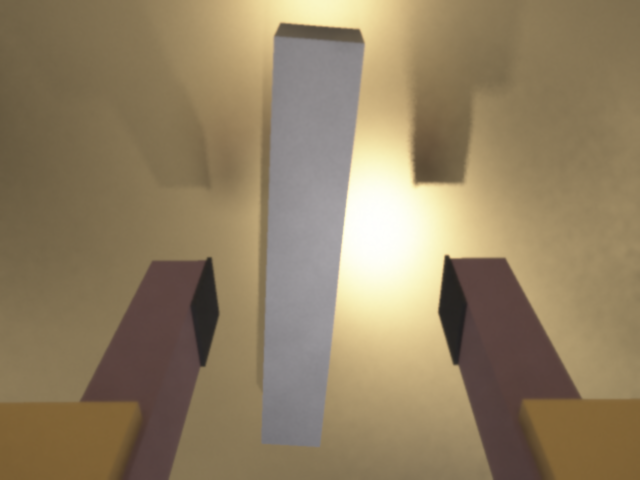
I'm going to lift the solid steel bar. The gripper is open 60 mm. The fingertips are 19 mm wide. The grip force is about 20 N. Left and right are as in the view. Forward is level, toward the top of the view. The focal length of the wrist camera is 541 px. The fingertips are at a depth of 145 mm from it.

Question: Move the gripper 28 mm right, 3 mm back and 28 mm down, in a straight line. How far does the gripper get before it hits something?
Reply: About 22 mm
